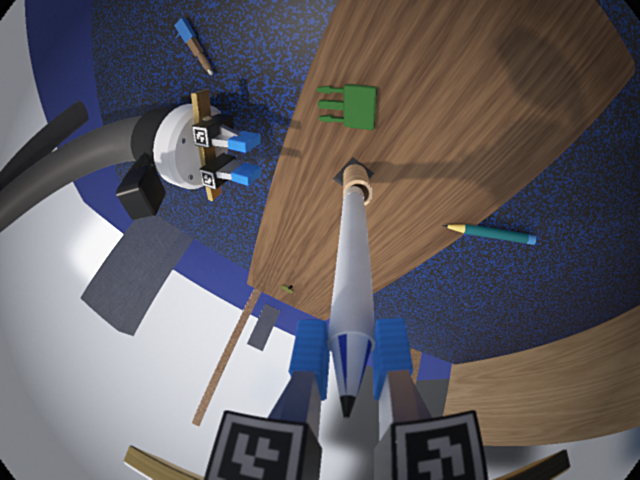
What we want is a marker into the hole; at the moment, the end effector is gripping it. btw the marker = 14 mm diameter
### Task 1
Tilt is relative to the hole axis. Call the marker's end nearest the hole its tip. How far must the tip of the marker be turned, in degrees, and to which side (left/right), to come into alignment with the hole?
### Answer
2 degrees, left
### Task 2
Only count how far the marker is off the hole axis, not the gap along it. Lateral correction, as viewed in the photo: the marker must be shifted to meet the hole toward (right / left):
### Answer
Right
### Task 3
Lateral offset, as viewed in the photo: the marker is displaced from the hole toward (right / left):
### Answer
Left
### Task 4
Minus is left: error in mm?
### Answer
-3.2 mm
